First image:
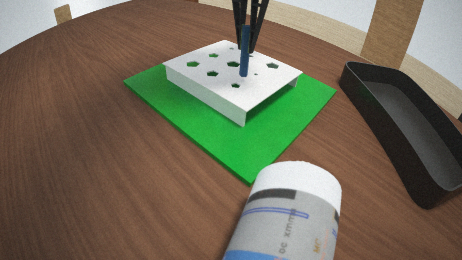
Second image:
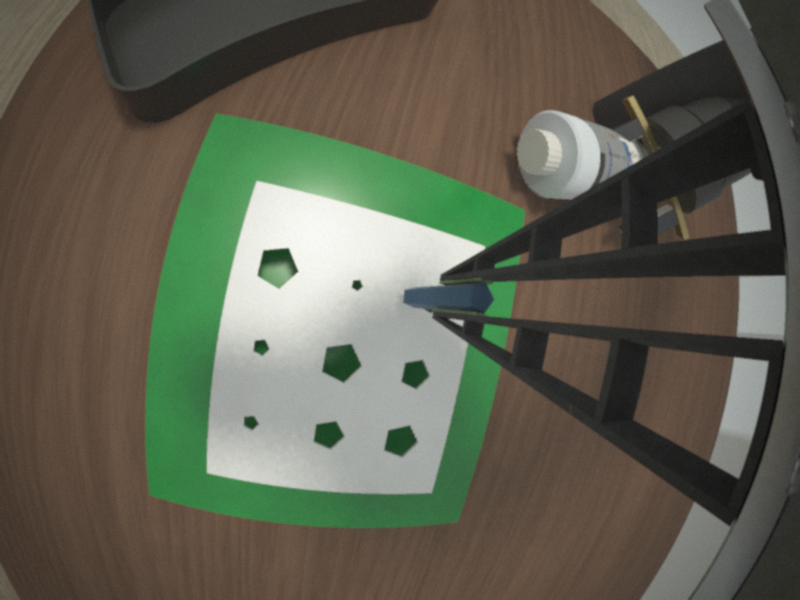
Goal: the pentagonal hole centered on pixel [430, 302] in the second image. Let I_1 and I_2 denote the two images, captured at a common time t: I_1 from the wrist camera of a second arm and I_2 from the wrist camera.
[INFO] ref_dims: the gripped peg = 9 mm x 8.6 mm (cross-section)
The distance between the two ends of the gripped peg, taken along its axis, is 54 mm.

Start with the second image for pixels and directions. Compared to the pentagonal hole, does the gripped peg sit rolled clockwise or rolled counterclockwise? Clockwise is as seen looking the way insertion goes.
Counterclockwise
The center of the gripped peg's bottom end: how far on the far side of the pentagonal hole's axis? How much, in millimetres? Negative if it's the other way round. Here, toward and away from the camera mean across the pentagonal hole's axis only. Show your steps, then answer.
The second image: tip at (411, 297), pentagonal hole at (430, 302)
The first image: tip at (243, 75), pentagonal hole at (235, 85)
Let g be the gap along the axis, d the offset away from the second image's camera, and s the offset downward in the second image
s ≈ -2.2 mm
In the second image it looks -8.1 mm out along the axis: 0.41 g + 0.91 d + 0.02 s = -8.1
In the first image it looks 10.9 mm out along the axis: 0.85 g - 0.48 d + 0.24 s = 10.9
Solving: g = 6.7 mm, d = -11.9 mm
=> -11.9
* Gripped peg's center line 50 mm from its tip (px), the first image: (247, 30)
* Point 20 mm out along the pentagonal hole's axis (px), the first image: (237, 68)
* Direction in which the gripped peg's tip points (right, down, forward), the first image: [-0.03, 0.72, 0.70]
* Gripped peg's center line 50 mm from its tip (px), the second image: (473, 298)
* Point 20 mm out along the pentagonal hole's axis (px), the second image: (450, 302)
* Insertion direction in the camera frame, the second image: [-0.33, 0.00, 0.95]
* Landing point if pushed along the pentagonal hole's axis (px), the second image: (406, 297)
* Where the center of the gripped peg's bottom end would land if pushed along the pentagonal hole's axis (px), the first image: (242, 81)
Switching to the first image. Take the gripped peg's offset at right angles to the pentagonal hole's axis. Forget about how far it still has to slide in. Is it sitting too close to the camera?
No
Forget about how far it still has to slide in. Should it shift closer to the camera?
Yes
